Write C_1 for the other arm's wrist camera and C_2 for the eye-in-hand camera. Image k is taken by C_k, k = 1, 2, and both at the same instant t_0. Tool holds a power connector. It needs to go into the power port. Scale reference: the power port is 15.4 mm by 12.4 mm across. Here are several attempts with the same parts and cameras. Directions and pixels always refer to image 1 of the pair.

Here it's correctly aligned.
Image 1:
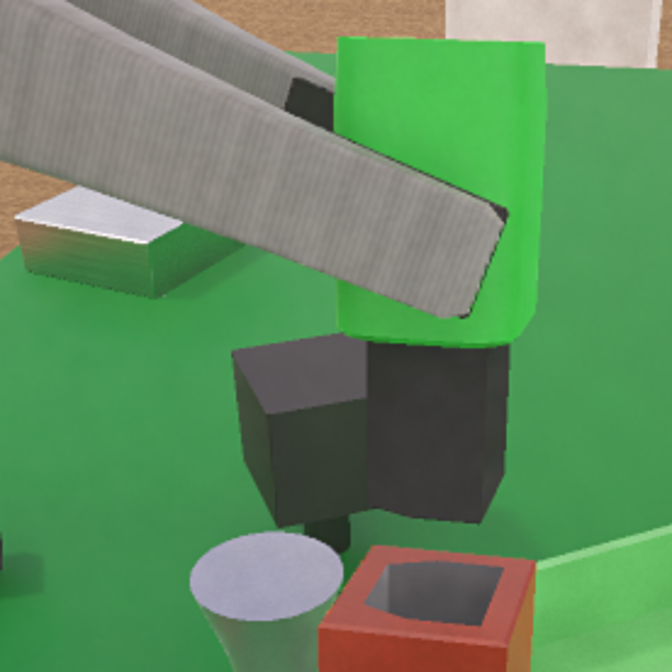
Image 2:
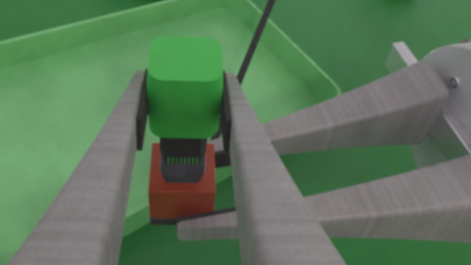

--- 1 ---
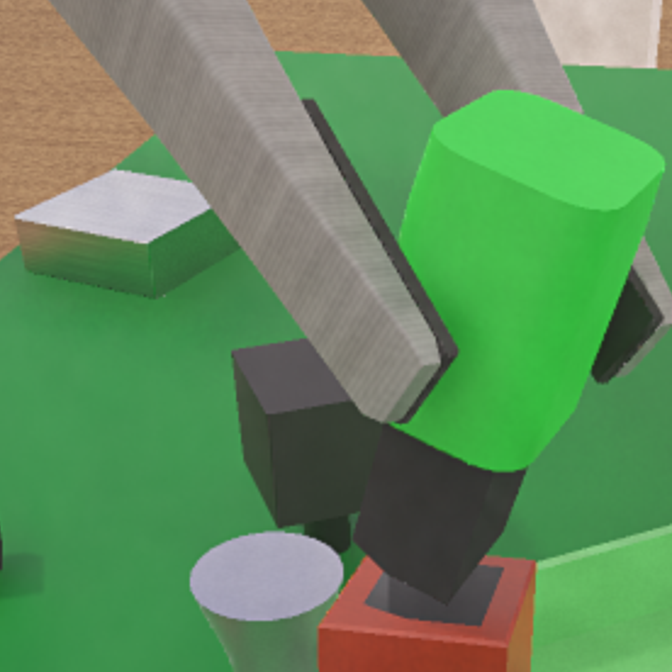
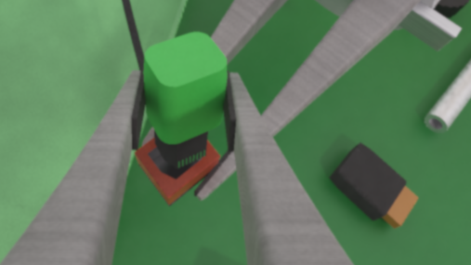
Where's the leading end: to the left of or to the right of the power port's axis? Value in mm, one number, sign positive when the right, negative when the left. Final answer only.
-1.0
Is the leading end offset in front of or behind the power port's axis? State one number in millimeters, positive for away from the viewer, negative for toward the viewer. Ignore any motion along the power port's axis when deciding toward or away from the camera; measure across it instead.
-1.6
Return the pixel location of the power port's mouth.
(434, 589)

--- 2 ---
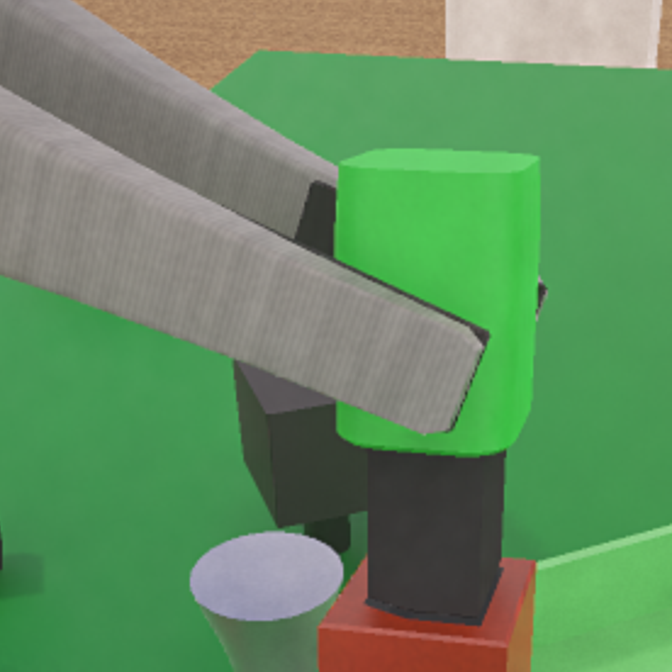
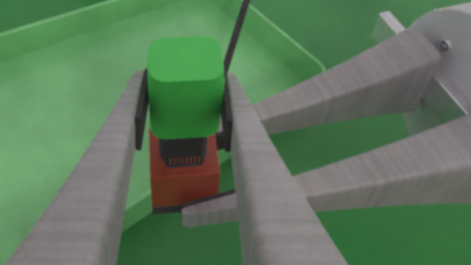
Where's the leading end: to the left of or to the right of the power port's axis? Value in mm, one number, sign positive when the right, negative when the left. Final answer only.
0.0
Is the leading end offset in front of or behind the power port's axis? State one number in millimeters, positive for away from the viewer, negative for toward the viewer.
0.0
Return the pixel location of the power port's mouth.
(434, 589)

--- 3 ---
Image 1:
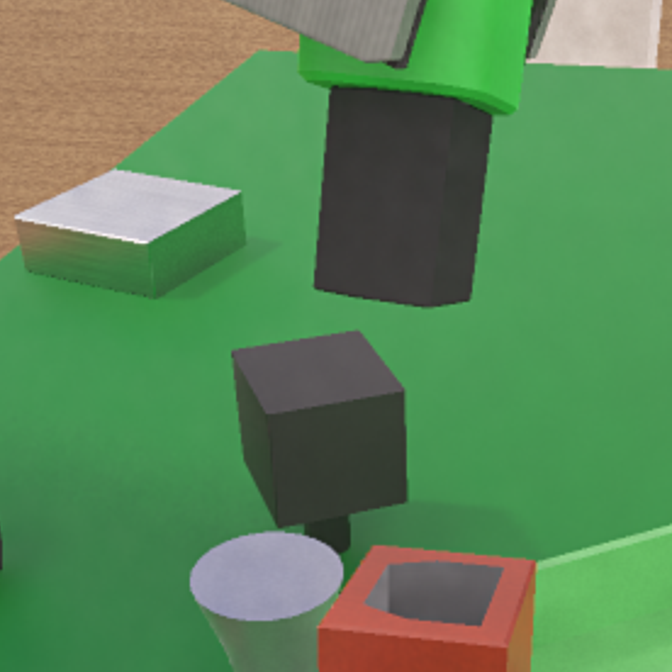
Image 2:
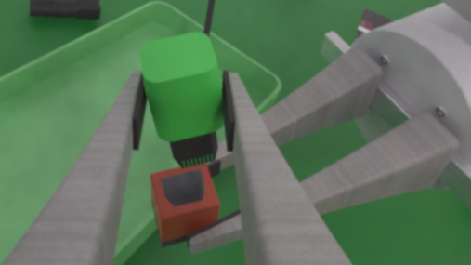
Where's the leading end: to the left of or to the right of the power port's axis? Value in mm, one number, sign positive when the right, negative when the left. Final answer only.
-4.5
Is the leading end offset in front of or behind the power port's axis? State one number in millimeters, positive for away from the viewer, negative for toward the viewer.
-1.0
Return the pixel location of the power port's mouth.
(434, 589)

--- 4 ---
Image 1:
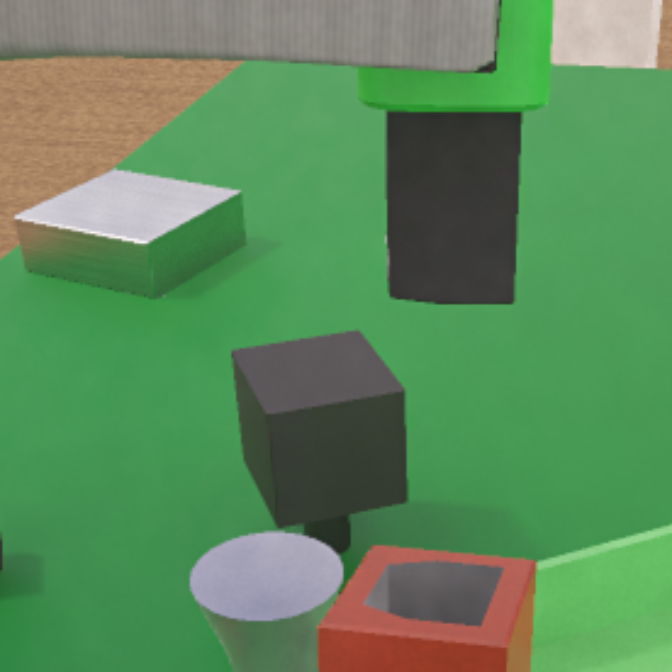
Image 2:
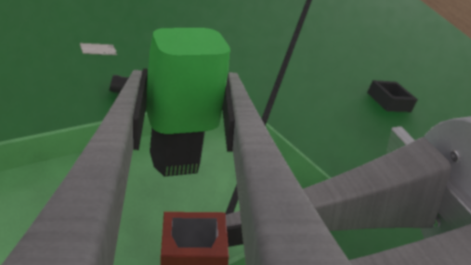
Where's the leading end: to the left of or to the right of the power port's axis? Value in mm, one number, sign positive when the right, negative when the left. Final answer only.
0.7
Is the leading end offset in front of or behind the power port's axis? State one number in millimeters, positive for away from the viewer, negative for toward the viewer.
6.5
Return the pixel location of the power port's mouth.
(434, 589)
